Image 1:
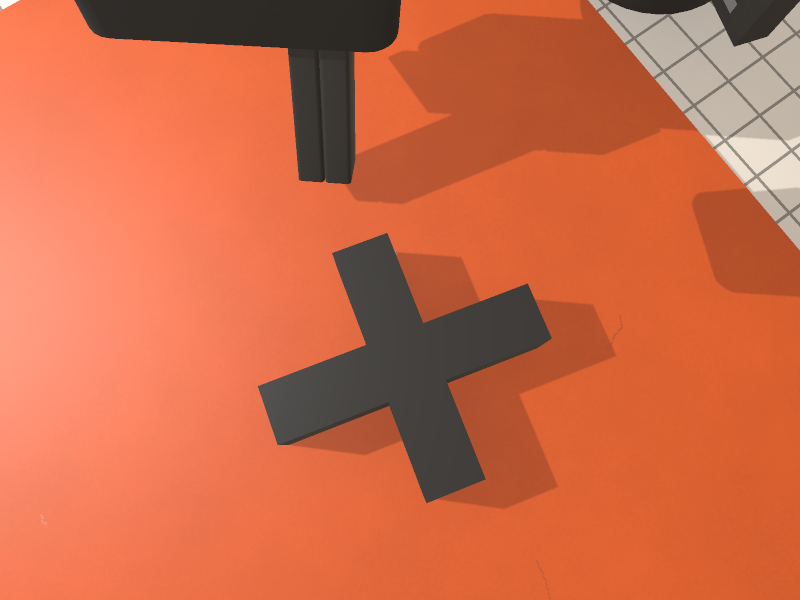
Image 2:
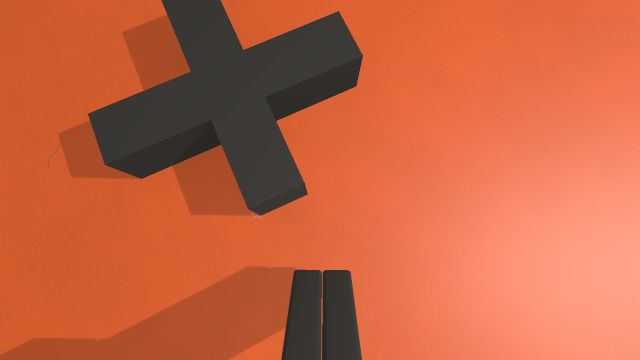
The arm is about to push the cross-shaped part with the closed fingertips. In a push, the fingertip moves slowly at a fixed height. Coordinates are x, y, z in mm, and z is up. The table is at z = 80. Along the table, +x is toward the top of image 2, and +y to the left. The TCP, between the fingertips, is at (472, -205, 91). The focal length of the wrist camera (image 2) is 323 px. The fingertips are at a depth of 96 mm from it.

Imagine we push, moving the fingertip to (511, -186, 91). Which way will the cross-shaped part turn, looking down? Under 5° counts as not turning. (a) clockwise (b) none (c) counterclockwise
b

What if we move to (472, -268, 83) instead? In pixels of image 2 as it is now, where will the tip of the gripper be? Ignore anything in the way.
(520, 288)
